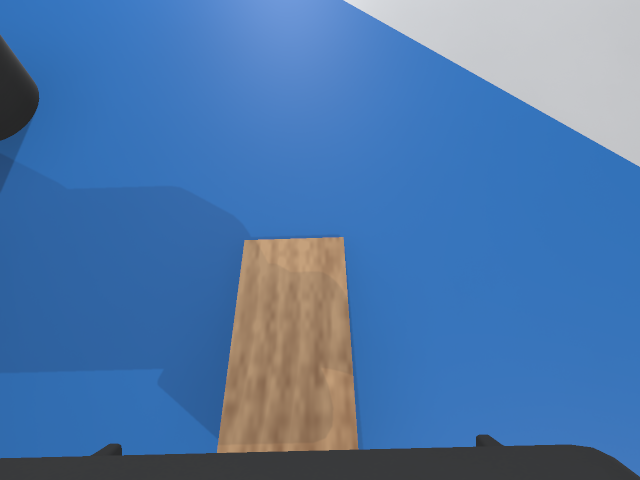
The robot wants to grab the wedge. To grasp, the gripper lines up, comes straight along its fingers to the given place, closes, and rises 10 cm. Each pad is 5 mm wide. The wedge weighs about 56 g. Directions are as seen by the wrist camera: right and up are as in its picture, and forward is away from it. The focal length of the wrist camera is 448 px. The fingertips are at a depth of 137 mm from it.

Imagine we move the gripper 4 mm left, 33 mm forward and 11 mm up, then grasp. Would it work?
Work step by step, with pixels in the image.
Open fingertips: (150, 380) and (435, 372)
Their height above the table: 23 mm
Way in: clear.
The fingers overlap it by 9 mm from their tips.
Width at the pads: 46 mm
Once gripped, the pads press on it head-on.
Weight: about 56 g
Center of mass: (292, 369)
The pads can hold that.
Answer: Yes

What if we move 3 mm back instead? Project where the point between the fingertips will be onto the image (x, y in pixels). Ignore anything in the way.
(298, 451)

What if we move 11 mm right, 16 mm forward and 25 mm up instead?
(331, 352)

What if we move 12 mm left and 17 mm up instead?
(258, 391)

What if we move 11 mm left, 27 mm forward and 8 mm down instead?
(272, 435)

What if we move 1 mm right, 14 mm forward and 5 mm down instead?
(302, 441)
